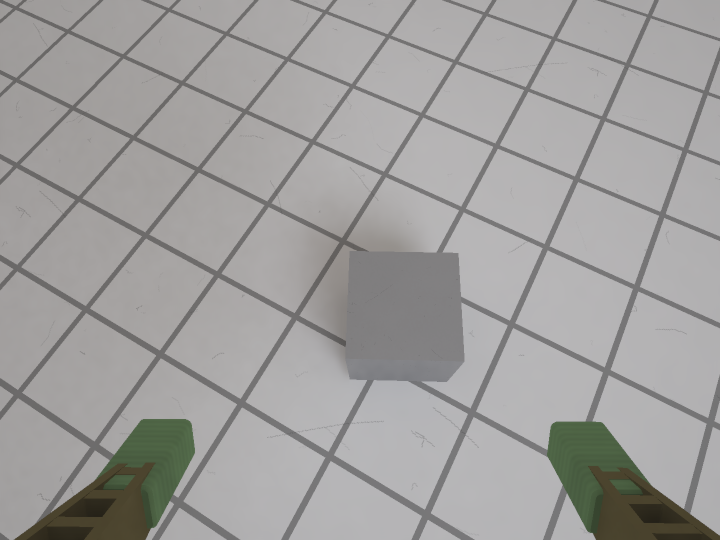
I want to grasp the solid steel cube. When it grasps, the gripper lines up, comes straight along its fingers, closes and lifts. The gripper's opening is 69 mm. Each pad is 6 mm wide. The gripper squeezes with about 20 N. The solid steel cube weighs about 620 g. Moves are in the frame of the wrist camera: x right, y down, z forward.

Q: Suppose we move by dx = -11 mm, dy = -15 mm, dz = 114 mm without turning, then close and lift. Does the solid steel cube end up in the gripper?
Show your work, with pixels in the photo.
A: Open fingertips: [259, 311] and [418, 311]
Their height above the table: 17 mm
Way in: a finger hits the solid steel cube at [431, 360].
Answer: No
